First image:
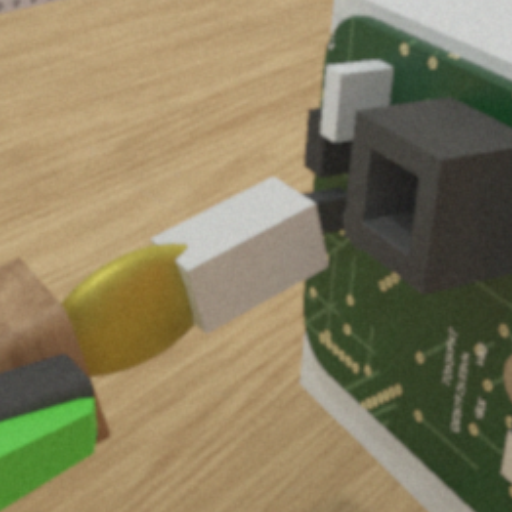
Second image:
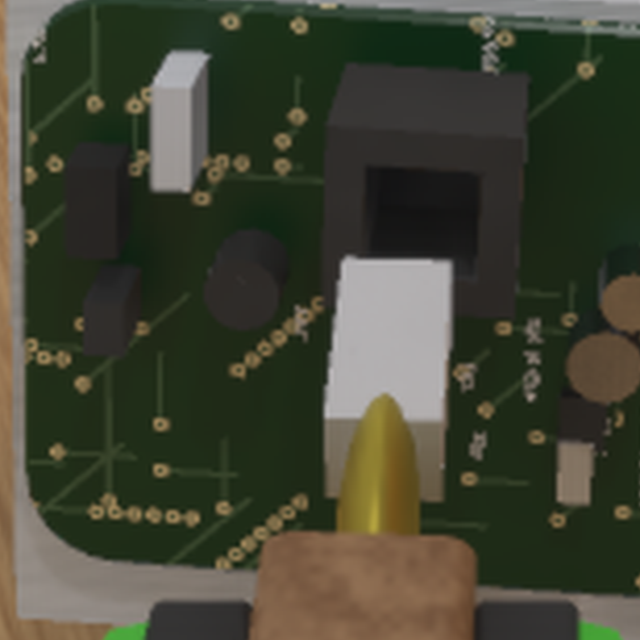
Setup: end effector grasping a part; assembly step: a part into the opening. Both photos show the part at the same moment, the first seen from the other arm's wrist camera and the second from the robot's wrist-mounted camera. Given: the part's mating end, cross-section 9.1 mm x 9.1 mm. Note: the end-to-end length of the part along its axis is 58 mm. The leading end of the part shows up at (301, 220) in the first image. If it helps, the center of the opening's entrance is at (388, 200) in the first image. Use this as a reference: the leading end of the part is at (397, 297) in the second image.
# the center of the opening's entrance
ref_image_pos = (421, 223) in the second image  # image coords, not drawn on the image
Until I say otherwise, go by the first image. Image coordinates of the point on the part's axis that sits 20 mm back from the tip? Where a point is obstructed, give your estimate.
(158, 296)

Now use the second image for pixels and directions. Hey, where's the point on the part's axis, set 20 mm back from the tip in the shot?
(381, 486)

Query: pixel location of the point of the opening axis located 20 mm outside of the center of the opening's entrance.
(400, 332)

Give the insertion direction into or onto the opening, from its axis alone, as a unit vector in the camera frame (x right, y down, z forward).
[0.04, -0.26, 0.96]

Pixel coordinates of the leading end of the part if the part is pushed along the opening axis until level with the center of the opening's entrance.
(409, 234)

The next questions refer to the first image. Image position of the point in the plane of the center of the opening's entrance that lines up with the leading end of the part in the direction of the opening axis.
(383, 205)

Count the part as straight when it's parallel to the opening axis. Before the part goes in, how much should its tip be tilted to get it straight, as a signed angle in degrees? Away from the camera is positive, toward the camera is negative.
+6°

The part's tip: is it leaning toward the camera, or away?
toward

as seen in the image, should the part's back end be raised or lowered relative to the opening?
it should be raised.

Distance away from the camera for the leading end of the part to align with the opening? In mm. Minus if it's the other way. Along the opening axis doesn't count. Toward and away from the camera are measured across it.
-1

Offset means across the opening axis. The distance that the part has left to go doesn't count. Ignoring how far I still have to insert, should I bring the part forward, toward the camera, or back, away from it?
I should bring it forward.
